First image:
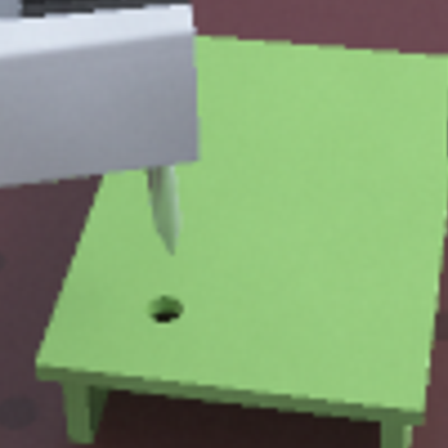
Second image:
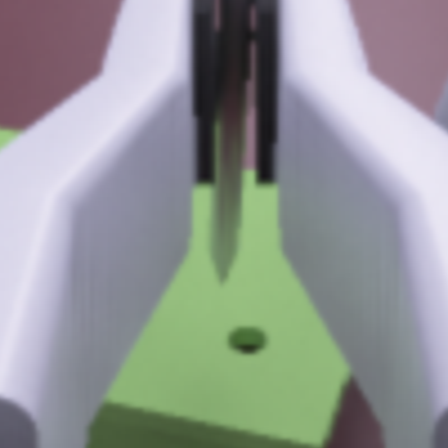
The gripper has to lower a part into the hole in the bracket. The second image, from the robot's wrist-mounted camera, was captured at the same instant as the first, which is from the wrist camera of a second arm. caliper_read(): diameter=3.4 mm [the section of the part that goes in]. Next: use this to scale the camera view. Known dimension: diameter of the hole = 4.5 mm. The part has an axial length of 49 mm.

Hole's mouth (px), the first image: (164, 309)
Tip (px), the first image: (171, 253)
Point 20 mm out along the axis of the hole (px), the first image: (156, 184)
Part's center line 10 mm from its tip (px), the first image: (163, 194)
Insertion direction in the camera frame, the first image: [0.04, 0.83, 0.56]
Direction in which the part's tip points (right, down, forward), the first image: [0.09, 0.80, 0.60]
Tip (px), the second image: (221, 284)
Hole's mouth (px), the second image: (247, 339)
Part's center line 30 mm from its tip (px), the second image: (234, 48)
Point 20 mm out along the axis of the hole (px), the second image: (248, 186)
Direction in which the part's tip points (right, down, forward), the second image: [-0.05, 0.88, 0.47]
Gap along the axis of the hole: 6 mm
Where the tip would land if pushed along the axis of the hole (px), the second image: (222, 331)
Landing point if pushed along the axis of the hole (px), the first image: (174, 292)
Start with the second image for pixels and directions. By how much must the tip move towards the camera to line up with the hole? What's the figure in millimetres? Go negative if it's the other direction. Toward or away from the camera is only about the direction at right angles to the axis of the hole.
1
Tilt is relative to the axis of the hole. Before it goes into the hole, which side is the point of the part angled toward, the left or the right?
It's angled toward the left.
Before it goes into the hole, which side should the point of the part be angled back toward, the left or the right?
It should be angled back toward the right.
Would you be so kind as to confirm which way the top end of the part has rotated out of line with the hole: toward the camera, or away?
Toward
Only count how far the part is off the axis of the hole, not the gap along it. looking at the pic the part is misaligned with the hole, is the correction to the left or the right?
to the right
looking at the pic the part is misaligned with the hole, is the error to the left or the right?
to the left
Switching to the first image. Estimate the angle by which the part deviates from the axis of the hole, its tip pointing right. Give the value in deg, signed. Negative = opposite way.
3
